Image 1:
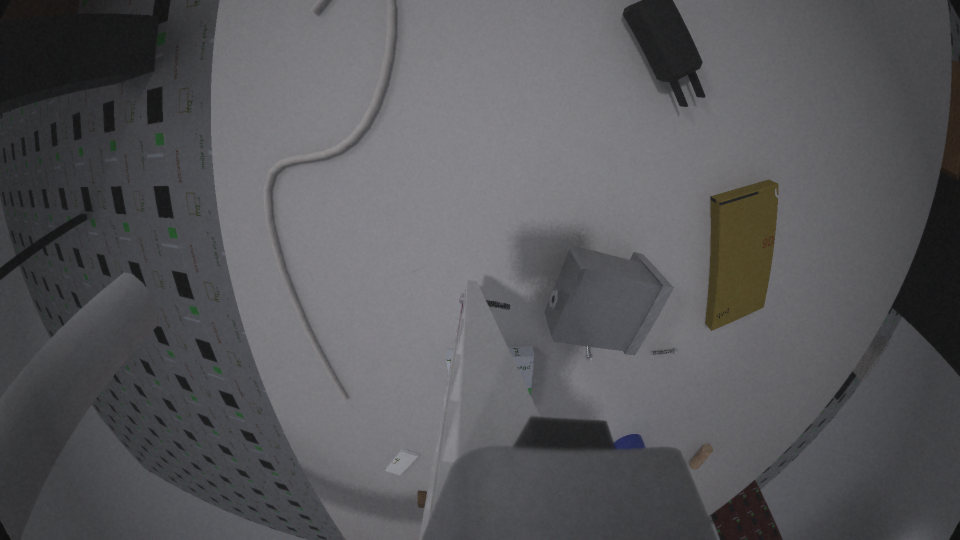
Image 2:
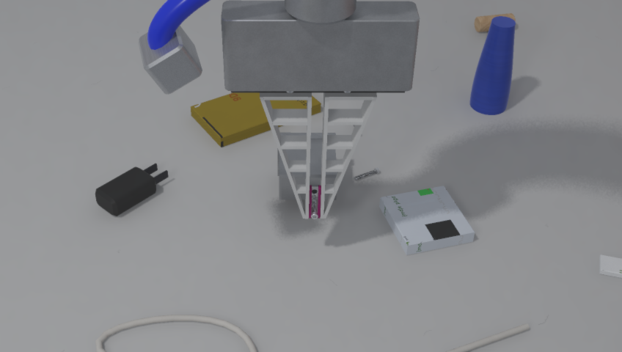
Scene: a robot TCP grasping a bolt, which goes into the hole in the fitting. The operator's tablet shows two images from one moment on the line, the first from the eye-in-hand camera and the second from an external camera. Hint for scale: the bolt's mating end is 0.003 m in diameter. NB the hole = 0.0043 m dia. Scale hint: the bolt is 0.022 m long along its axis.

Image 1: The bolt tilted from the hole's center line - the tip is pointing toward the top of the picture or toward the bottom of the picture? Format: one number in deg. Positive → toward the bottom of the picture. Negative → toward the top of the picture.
0

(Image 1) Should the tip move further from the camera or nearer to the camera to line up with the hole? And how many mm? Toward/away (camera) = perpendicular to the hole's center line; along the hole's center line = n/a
16 mm further
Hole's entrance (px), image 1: (552,299)
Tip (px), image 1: (509,307)
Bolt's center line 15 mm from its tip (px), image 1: (476,301)
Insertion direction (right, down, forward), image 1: [0.97, 0.20, 0.13]
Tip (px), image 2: (313,195)
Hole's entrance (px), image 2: (314,191)
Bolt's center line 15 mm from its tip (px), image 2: (314,209)
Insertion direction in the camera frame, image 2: [-0.03, -0.63, 0.78]
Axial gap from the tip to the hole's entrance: 25 mm
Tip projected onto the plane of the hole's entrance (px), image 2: (312,173)
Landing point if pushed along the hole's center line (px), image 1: (561,316)

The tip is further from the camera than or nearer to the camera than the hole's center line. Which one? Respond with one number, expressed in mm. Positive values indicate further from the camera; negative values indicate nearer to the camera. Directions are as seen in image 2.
-17

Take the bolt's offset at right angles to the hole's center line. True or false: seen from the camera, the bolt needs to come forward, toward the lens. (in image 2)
False
